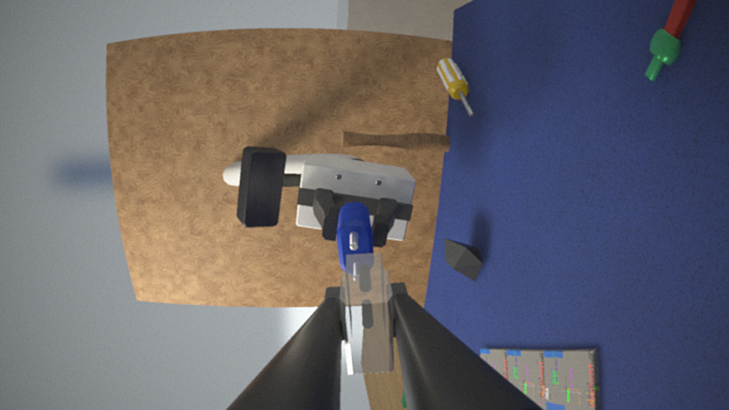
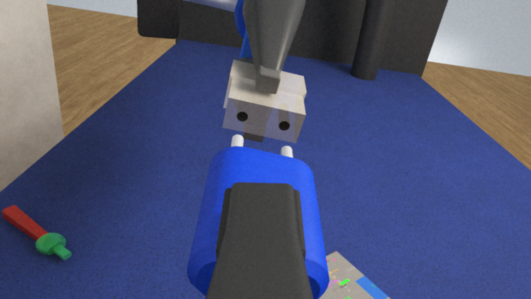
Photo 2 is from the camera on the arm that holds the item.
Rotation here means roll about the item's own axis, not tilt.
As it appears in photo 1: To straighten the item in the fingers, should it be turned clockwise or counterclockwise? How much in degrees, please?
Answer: clockwise, 14 degrees
